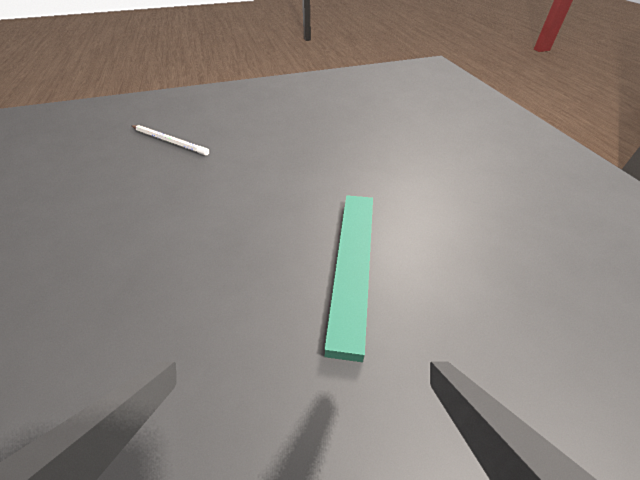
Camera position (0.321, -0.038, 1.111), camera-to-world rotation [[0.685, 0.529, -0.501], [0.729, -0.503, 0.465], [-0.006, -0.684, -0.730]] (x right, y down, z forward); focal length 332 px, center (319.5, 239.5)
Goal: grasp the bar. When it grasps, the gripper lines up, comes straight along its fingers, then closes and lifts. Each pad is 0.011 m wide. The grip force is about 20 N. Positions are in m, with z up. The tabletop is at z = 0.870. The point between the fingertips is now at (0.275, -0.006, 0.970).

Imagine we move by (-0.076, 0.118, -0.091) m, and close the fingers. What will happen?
It's held firmly, and lifts cleanly.

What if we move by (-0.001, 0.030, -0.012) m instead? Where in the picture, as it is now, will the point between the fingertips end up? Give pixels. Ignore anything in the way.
(348, 339)
